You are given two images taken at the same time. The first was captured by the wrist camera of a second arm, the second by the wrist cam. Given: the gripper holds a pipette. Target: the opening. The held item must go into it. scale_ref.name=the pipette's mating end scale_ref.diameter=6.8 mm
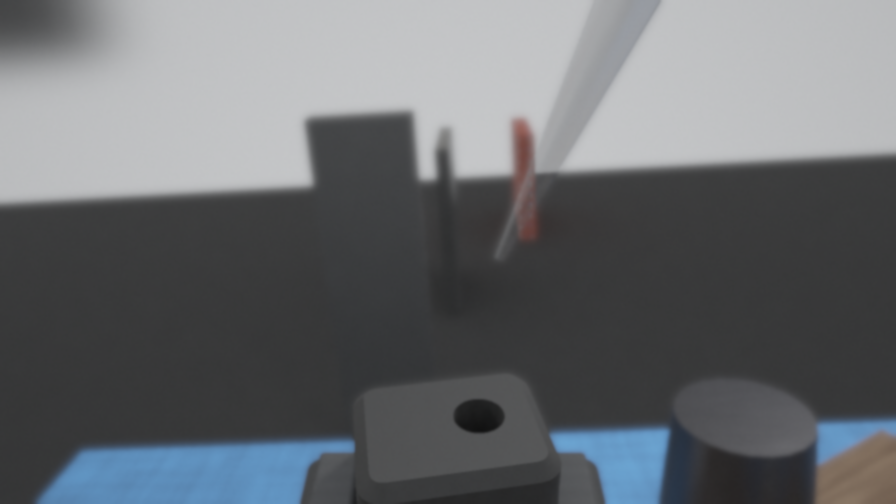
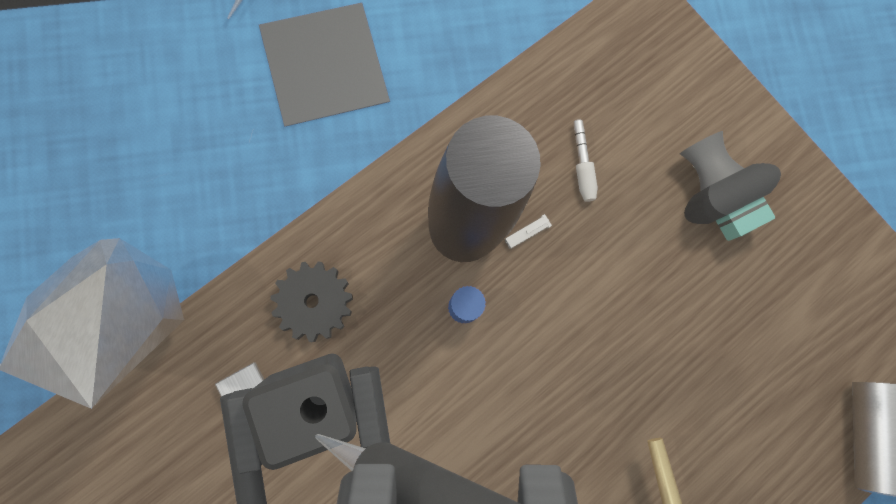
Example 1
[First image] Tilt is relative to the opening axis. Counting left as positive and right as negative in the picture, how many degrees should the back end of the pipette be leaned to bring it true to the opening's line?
22°

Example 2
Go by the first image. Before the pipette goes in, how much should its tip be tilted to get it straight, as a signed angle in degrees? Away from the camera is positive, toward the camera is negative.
-4°

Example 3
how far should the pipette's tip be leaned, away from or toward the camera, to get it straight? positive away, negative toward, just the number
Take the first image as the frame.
-4°

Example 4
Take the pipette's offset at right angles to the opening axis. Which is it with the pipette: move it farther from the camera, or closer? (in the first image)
Move it farther from the camera, 2.7 mm.

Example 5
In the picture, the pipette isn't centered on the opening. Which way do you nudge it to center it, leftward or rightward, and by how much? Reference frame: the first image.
Leftward, 2.6 mm
